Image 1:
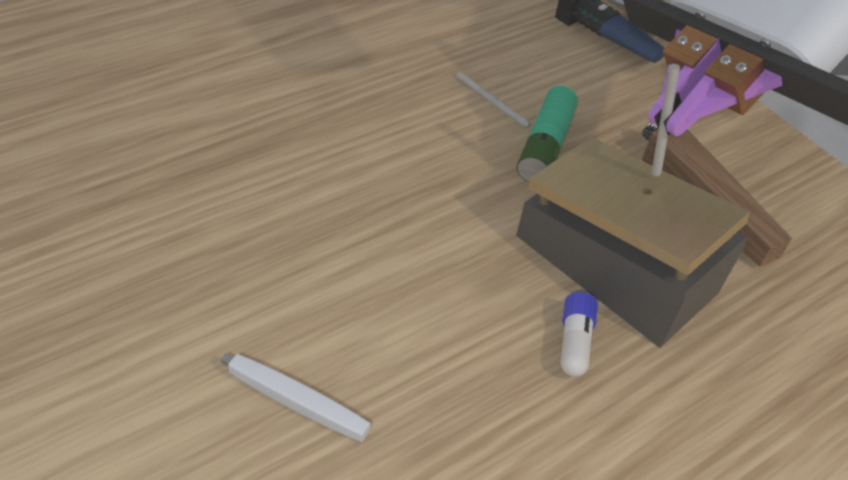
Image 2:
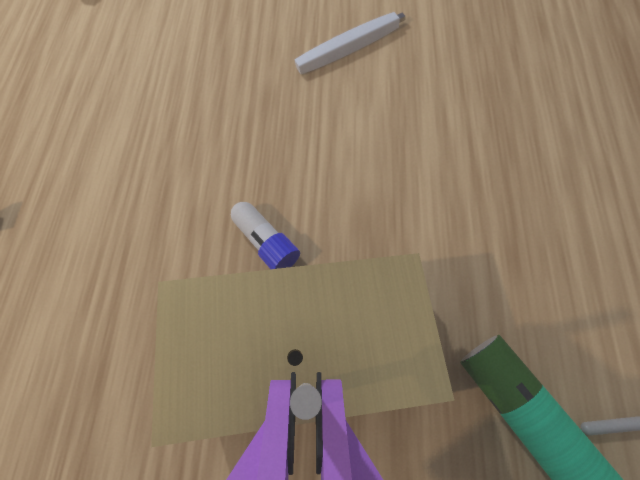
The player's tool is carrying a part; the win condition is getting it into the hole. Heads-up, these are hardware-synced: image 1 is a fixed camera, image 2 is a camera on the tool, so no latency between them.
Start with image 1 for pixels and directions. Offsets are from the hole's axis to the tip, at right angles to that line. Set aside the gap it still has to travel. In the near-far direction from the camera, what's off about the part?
It's too far from the camera.
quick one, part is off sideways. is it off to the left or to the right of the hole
to the right
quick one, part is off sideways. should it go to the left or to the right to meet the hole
to the left
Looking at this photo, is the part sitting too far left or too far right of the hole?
It's sitting too far right.
